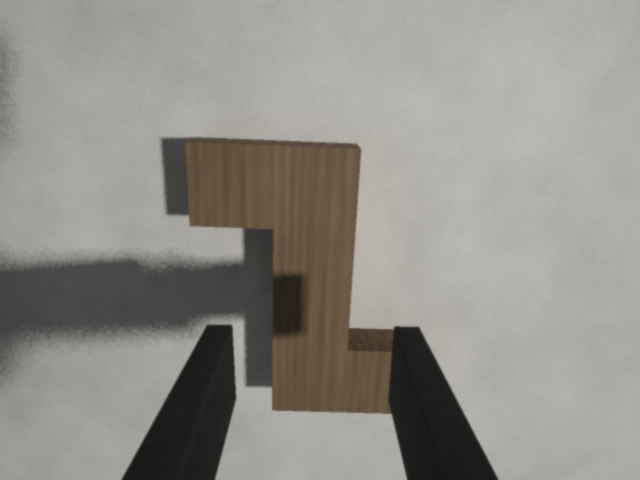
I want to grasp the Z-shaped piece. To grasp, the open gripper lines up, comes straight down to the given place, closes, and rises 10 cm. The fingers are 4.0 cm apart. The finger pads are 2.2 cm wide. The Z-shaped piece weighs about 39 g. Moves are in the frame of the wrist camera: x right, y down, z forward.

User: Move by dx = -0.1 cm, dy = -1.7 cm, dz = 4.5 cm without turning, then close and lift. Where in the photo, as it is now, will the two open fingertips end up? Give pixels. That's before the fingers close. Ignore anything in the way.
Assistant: (256, 280) and (368, 282)

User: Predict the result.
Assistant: It's held firmly, and lifts cleanly.

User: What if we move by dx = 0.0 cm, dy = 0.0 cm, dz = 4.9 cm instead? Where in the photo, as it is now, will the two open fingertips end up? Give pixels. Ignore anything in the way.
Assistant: (260, 325) and (369, 326)

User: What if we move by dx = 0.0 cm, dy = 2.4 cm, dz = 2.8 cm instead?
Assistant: (251, 414) and (376, 415)

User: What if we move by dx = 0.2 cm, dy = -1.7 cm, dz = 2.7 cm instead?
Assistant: (257, 286) and (383, 287)

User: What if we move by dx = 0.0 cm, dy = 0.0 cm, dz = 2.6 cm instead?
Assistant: (250, 340) and (377, 341)

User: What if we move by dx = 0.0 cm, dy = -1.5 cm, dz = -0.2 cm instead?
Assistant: (233, 304) and (391, 306)
